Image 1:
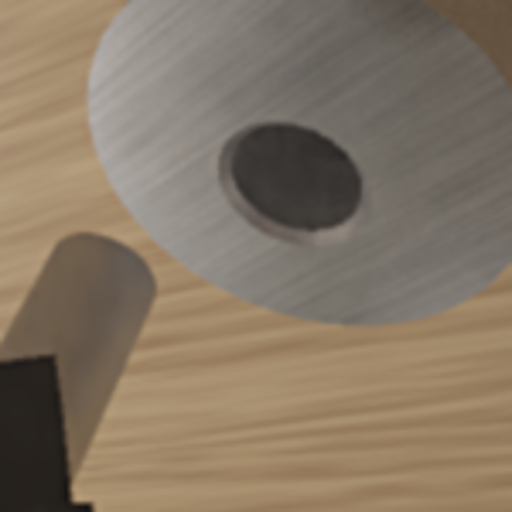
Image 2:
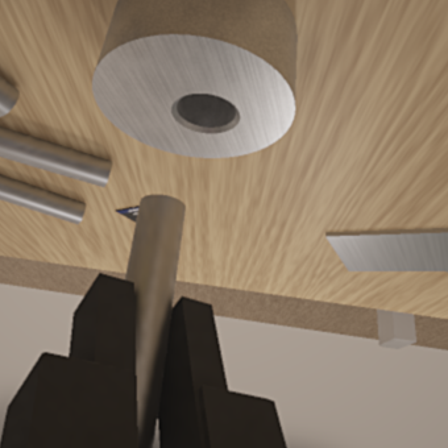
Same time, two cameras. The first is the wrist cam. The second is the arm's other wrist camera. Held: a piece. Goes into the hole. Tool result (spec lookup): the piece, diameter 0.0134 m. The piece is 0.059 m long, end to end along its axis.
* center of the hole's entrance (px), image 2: (205, 114)
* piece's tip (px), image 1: (102, 276)
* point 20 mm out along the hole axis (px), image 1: (244, 292)
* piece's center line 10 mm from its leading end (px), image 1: (71, 338)
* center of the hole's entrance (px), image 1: (292, 185)
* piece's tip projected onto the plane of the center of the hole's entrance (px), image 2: (176, 135)
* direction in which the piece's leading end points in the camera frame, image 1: [0.35, -0.54, 0.76]
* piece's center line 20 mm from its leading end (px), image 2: (151, 273)
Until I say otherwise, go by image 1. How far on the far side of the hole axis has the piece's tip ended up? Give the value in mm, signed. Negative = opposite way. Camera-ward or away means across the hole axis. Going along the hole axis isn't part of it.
4.7
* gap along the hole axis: 24.0 mm
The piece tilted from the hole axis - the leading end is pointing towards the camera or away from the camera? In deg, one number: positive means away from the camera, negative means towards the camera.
1
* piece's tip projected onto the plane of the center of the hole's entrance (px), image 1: (174, 153)
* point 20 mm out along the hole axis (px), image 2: (195, 176)
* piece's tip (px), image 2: (162, 205)
